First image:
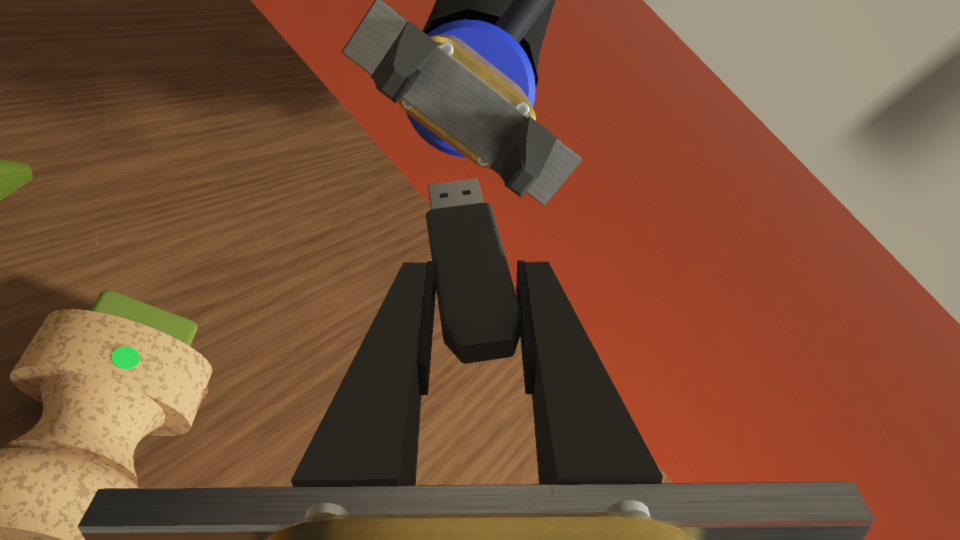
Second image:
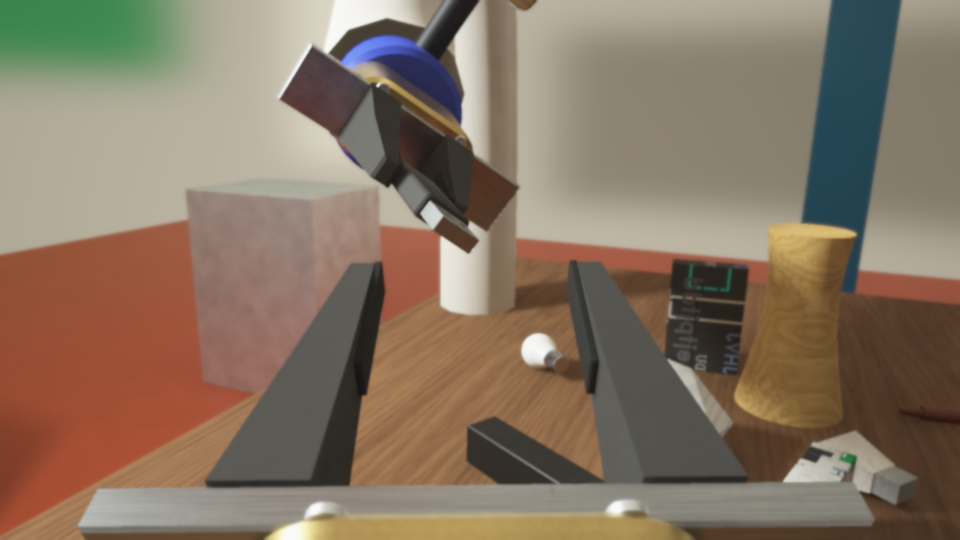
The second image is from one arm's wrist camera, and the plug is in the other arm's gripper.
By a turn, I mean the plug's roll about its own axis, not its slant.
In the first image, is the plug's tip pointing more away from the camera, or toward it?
Away
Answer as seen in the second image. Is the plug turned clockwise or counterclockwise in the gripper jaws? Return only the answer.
Clockwise
